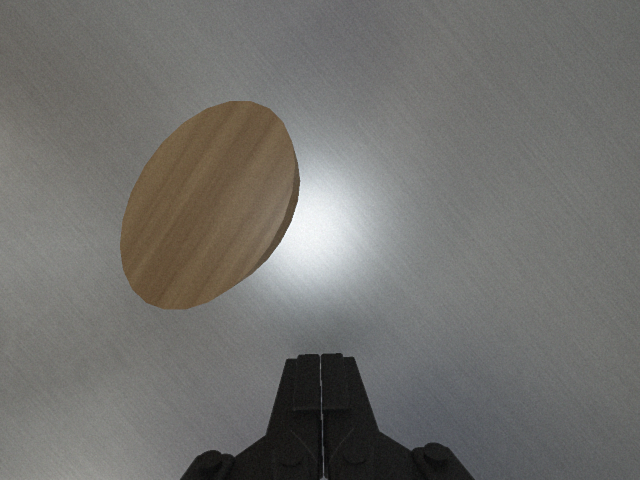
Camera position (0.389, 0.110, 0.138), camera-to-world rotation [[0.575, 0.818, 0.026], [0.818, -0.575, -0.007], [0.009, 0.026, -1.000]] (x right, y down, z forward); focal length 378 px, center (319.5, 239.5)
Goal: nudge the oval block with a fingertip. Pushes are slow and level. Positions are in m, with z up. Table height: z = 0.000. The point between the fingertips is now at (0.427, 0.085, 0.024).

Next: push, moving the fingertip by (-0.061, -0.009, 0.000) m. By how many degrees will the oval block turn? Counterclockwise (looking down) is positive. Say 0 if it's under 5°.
-44
